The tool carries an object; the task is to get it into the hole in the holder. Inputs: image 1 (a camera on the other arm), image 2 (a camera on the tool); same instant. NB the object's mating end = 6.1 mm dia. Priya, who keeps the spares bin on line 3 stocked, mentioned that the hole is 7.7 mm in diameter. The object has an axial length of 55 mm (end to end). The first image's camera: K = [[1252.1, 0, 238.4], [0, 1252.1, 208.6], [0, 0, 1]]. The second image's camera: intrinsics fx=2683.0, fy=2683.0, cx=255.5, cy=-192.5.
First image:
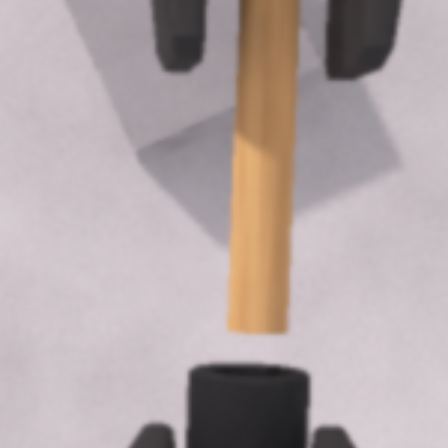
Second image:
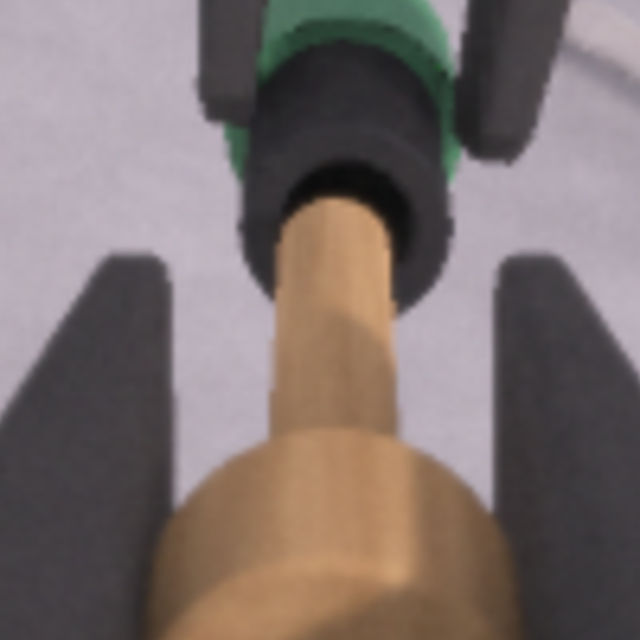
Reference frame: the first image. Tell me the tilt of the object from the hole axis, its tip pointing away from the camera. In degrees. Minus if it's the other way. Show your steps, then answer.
If it were straight, the object would be seen about 84° from end-on
It's seen about 84° from end-on
Its back end leans 84 - 84 = 0°
Answer: 0
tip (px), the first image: (257, 331)
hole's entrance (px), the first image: (249, 370)
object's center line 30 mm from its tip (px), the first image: (268, 31)
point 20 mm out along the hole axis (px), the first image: (256, 170)
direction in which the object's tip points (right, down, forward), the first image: [-0.04, 1.00, 0.01]
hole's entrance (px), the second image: (345, 229)
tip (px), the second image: (333, 252)
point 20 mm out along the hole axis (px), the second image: (347, 356)
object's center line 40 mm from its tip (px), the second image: (333, 571)
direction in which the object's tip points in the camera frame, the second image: [0.03, -0.16, 0.99]
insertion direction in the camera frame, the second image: [0.03, -0.16, 0.99]
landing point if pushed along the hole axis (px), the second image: (333, 229)
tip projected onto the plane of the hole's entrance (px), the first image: (256, 370)

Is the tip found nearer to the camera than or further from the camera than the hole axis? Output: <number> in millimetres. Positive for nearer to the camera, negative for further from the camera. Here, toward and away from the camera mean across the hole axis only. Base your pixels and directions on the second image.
0.0
